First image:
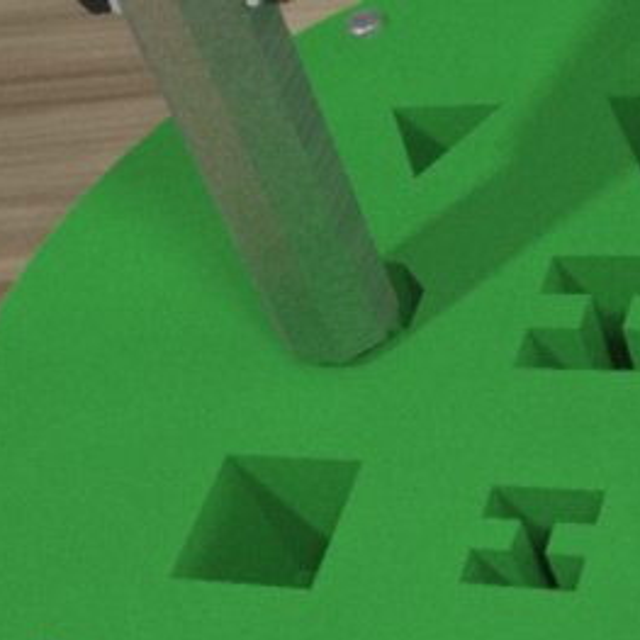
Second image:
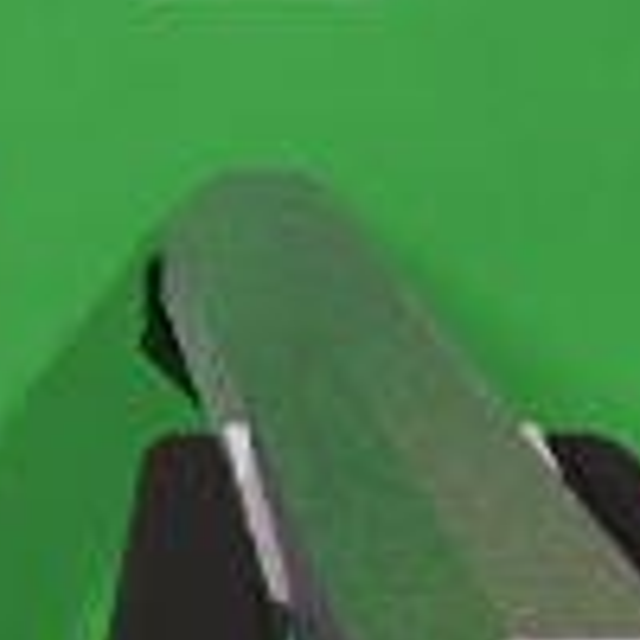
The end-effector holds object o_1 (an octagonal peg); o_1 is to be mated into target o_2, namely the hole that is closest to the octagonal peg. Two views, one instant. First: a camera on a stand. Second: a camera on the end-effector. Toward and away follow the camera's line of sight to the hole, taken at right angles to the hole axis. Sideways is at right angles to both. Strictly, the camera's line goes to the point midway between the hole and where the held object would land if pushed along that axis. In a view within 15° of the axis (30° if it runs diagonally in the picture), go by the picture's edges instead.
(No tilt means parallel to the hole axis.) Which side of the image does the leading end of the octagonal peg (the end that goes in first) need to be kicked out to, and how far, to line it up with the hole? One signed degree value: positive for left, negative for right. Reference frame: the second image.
2°
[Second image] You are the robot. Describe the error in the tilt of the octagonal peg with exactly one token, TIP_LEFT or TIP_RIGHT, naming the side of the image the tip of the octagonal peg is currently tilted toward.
TIP_RIGHT
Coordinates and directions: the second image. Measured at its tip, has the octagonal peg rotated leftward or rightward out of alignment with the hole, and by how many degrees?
Rightward, 2°
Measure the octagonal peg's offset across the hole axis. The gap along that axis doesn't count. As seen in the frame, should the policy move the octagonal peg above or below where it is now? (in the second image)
Below
